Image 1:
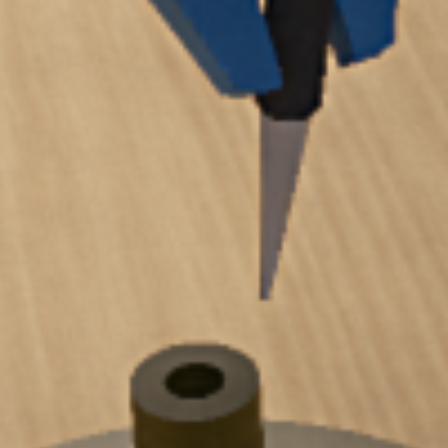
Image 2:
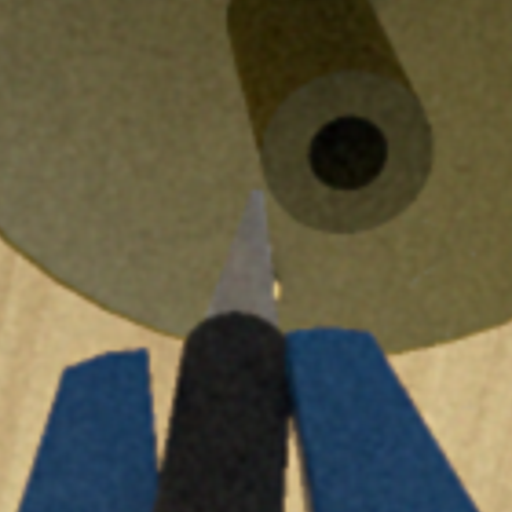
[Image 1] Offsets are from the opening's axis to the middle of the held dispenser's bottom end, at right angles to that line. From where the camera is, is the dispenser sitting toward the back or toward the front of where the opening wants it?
back
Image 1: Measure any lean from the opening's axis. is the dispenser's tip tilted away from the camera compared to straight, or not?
no
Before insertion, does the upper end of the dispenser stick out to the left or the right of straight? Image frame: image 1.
right
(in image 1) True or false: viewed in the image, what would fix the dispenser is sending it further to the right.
False
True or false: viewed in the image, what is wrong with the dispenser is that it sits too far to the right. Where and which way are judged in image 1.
True
